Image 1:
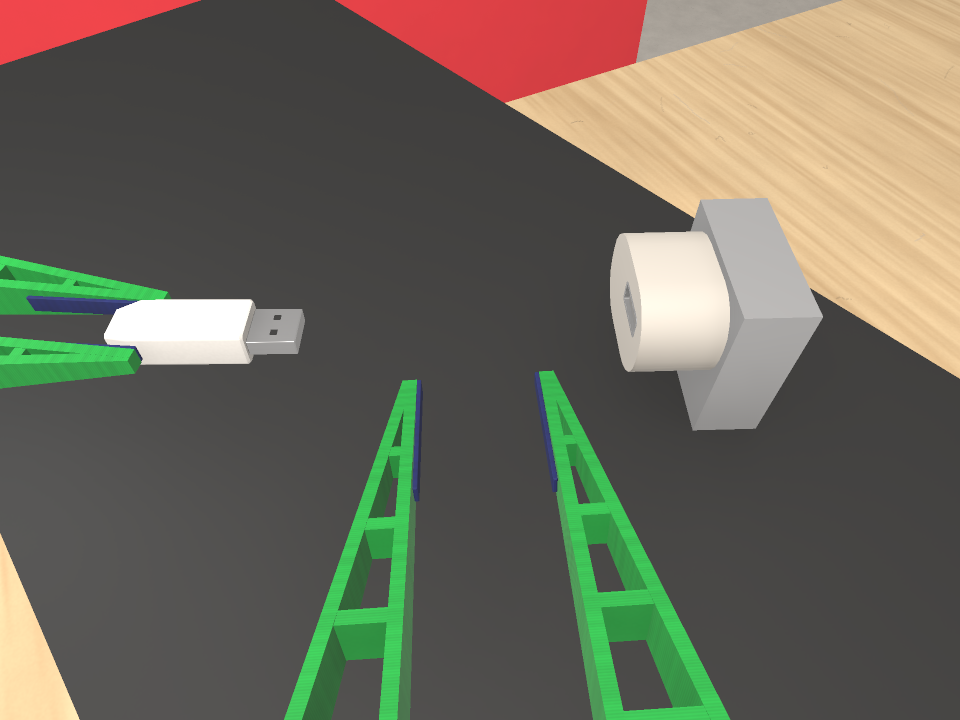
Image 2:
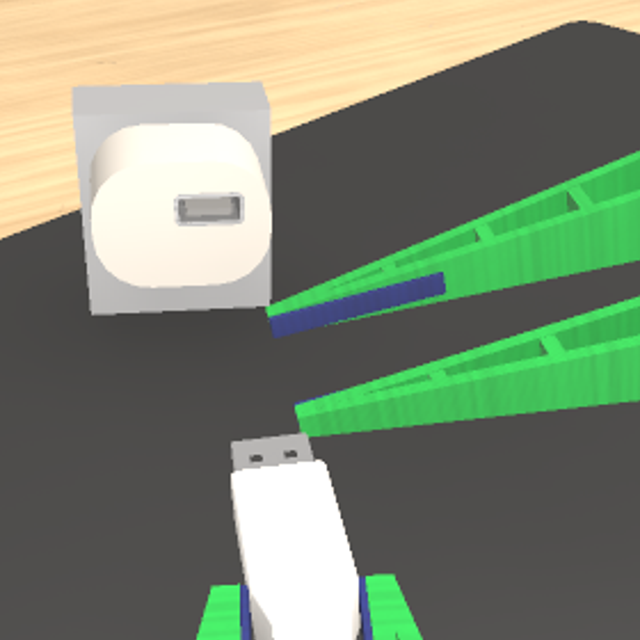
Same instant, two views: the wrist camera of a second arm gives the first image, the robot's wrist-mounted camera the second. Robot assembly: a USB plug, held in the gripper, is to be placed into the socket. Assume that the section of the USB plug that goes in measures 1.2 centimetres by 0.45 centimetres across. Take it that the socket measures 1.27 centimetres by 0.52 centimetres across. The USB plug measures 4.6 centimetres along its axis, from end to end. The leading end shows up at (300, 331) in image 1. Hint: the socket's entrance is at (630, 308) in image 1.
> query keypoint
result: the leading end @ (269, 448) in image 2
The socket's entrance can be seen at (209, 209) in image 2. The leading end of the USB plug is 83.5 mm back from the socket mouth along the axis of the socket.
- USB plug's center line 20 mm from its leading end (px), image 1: (220, 331)
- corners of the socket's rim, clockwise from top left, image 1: (627, 283), (636, 320), (632, 334), (624, 297)
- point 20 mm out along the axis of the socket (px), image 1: (551, 310)
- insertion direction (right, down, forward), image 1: [1.00, -0.03, 0.01]
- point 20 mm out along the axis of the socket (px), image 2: (218, 253)
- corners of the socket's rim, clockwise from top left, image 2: (178, 198), (240, 196), (240, 220), (179, 222)
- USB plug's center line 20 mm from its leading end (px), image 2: (286, 523)
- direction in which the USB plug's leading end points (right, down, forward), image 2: [-0.14, -0.60, 0.78]
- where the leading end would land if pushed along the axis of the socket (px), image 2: (221, 220)
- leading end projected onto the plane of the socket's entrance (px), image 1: (629, 322)

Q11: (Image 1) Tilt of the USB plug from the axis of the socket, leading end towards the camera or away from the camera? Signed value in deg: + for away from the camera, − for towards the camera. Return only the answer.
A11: +1

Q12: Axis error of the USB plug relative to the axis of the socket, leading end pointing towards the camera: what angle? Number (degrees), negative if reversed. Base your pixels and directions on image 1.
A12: -1

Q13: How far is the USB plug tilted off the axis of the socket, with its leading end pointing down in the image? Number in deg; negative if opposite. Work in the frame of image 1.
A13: +1

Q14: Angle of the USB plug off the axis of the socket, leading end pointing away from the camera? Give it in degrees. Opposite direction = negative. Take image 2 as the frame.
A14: +2

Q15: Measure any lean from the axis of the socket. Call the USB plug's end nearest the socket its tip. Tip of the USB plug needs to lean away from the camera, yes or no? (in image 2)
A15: No
